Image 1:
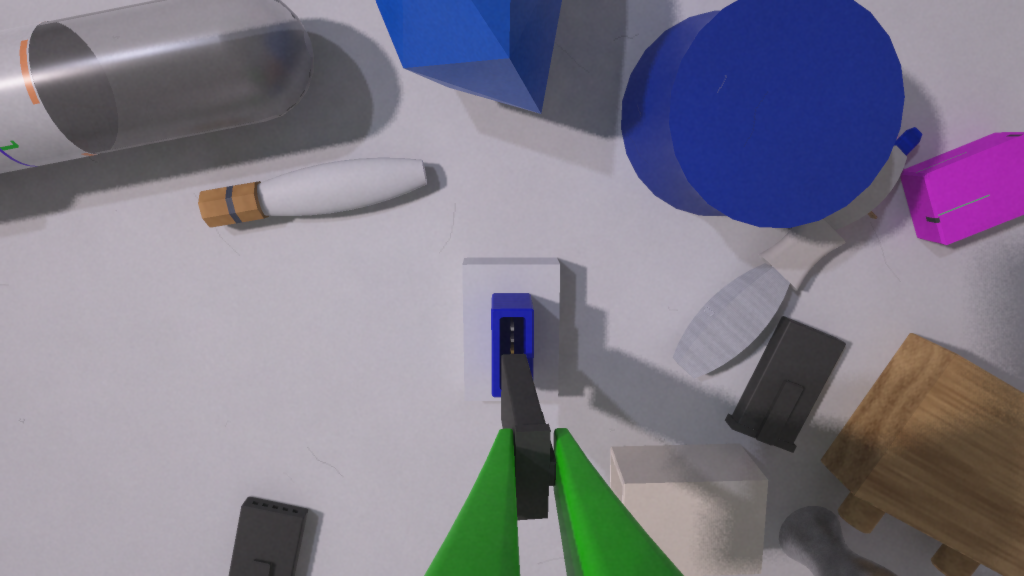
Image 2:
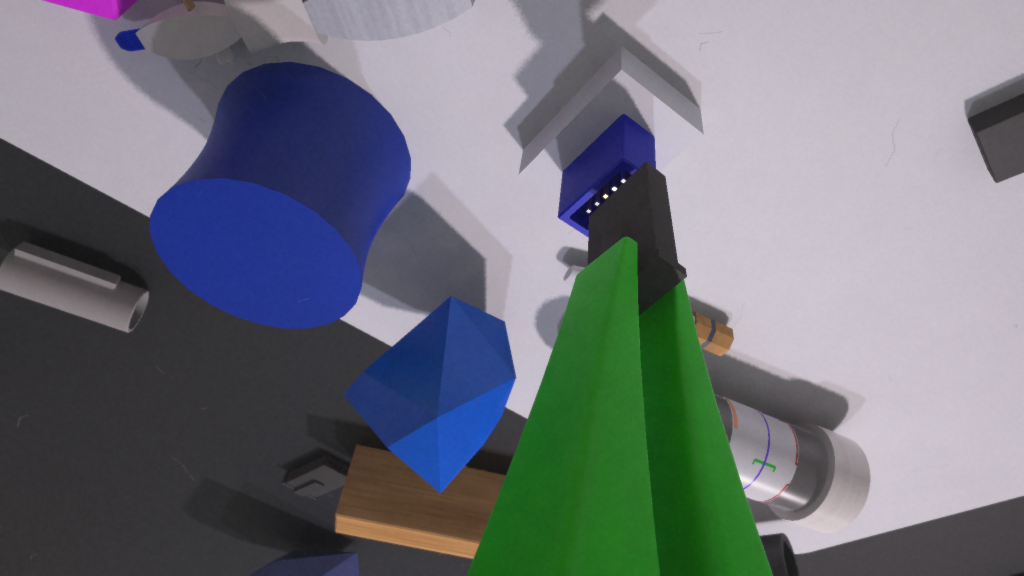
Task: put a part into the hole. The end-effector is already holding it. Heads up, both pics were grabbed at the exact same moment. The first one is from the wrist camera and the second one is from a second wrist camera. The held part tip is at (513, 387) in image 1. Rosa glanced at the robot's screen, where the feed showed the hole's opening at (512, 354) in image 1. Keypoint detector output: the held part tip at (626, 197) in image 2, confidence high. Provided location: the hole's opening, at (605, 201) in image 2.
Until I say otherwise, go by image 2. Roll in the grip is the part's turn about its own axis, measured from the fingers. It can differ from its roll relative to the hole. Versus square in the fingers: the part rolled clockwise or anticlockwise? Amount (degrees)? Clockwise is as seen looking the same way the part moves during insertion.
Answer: clockwise, 0.3 deg

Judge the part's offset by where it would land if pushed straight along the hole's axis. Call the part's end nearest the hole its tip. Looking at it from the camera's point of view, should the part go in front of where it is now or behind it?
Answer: behind

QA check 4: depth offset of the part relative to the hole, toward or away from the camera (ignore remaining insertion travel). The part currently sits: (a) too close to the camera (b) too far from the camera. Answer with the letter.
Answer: a

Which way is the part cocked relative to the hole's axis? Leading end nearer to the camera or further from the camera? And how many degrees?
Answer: further, 8.9 deg

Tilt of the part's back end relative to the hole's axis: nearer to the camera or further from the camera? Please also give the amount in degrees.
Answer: nearer, 8.9 deg

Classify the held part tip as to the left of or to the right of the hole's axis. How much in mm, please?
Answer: right, 4 mm

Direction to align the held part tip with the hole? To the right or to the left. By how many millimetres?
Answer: left, 4 mm
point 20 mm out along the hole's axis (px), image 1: (514, 389)
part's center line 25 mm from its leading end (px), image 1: (528, 458)
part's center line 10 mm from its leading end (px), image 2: (627, 227)
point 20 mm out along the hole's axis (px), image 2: (602, 276)
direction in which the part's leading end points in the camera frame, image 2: [0.10, -0.62, 0.78]
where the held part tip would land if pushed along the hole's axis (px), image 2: (626, 183)
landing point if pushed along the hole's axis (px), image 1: (512, 380)

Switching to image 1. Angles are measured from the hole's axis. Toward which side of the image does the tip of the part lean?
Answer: Left

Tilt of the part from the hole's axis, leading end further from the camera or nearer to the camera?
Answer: nearer

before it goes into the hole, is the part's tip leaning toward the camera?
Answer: yes
